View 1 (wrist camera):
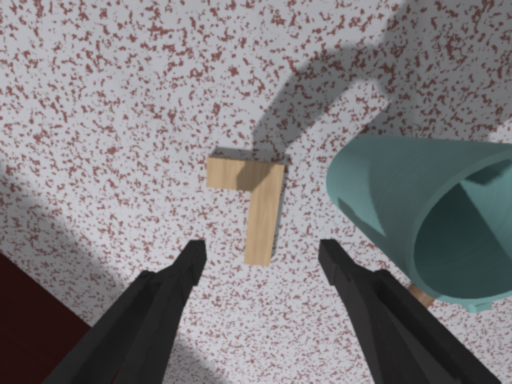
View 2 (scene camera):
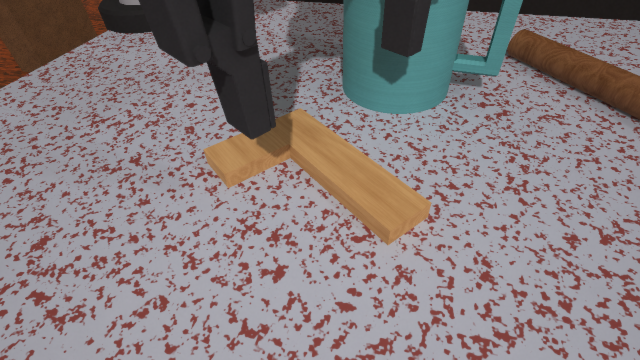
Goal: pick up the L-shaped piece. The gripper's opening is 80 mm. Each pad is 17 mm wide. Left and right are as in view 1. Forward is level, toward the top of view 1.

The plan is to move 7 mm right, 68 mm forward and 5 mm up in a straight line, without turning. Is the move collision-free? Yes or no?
No
